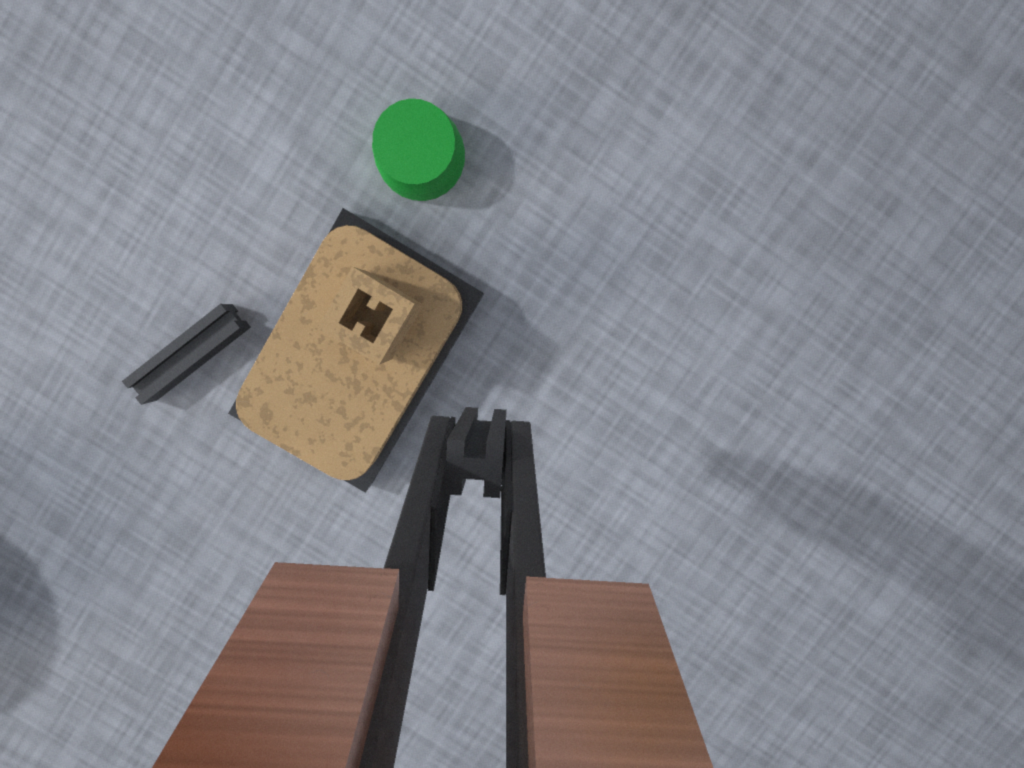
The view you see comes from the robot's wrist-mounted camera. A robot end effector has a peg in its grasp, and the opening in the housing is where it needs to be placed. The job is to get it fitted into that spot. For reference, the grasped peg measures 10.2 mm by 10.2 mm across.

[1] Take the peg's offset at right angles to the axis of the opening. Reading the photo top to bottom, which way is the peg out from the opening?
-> Toward the bottom
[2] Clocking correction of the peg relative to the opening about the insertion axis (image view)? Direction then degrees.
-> CW 27 deg
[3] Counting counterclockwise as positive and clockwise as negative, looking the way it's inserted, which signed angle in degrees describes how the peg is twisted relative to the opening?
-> 27°
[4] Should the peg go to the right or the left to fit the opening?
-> It should go to the left.
